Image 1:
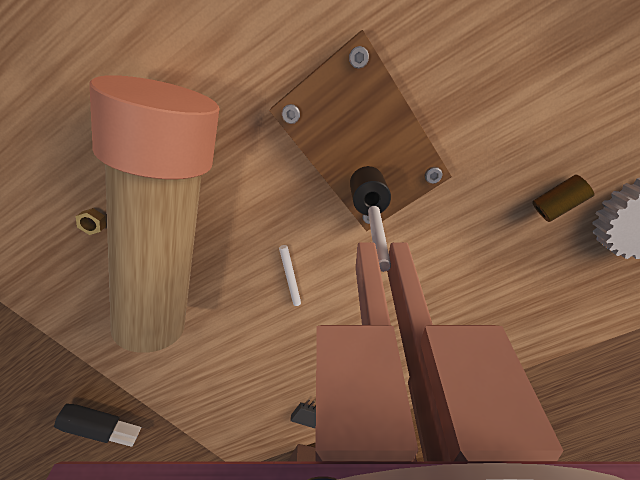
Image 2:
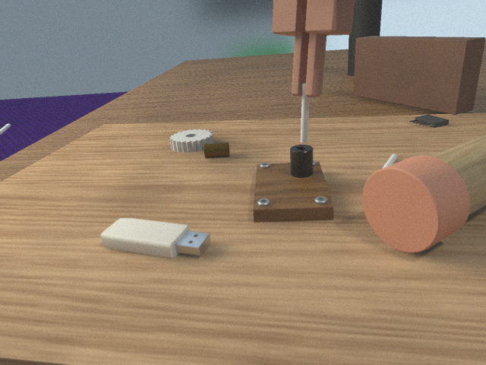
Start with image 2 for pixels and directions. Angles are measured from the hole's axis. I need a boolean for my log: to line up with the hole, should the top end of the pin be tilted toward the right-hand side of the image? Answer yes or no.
no

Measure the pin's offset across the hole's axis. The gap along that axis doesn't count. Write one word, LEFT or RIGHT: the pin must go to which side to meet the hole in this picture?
LEFT

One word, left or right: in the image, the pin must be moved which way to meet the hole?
left

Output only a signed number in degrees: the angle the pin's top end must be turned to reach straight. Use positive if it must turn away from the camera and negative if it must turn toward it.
2

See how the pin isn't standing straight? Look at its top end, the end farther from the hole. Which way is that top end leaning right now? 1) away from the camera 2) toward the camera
2

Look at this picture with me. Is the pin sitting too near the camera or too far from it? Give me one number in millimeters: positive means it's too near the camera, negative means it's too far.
-3 mm
